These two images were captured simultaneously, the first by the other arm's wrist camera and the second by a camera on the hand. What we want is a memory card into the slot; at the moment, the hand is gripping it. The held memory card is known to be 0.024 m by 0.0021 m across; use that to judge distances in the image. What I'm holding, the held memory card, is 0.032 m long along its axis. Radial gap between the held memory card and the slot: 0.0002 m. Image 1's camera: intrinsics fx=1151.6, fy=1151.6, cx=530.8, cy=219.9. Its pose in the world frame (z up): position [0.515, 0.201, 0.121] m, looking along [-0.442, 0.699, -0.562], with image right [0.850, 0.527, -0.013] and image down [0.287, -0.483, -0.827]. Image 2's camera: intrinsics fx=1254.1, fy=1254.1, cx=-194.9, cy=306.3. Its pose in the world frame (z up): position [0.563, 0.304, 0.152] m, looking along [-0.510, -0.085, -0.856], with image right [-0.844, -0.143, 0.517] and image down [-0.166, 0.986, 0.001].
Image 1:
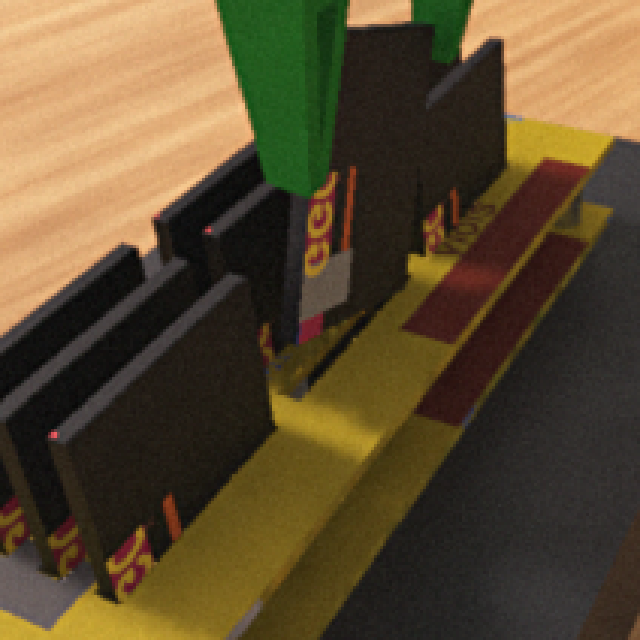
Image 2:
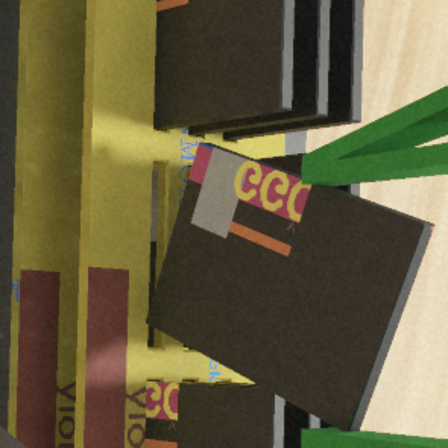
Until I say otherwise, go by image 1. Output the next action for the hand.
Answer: Tilt the memory card's rear end 12.4° left and 17.9° toward the camera, pivoting on its leading end. Roll it 2.1° clockwise, as seen from its rear end. Move the memory card 3 mm away from the camera. Then slide it straight in.
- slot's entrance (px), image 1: (349, 329)
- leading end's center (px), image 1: (347, 314)
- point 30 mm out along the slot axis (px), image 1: (319, 98)
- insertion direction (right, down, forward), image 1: [0.01, 0.83, 0.56]
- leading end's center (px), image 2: (176, 234)
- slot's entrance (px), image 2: (158, 254)
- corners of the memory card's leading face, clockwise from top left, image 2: (198, 141), (209, 142), (156, 322), (144, 322)
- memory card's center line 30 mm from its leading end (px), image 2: (375, 324)
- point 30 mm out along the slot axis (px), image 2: (366, 245)
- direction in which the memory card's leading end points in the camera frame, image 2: [-0.47, -0.37, 0.80]
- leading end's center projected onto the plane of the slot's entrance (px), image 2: (149, 235)
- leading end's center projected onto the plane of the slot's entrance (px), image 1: (351, 345)
